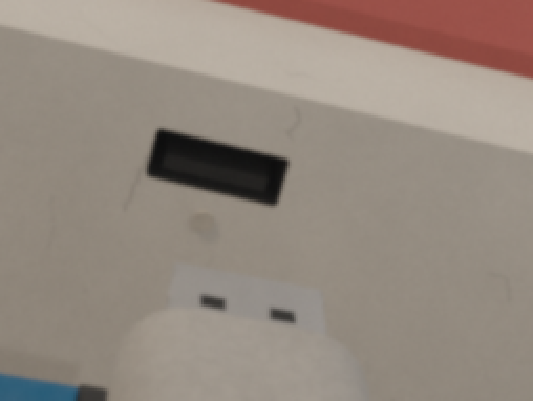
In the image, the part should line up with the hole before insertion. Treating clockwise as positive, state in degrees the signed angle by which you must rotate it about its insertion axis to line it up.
+3°
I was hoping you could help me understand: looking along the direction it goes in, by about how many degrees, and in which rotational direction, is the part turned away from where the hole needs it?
3° counterclockwise
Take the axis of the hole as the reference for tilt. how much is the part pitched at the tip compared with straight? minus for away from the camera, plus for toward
-3°
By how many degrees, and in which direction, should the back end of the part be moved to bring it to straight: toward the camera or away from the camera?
3°, away from the camera
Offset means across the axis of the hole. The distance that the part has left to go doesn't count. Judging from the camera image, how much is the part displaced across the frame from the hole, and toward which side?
2.4 mm toward the right
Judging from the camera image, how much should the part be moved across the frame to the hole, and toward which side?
2.4 mm toward the left
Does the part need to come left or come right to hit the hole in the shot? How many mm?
Left, 2.4 mm
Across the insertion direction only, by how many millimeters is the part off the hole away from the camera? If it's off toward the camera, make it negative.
+3.9 mm
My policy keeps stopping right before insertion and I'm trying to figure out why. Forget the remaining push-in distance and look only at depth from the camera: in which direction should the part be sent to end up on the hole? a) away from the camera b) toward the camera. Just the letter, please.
b
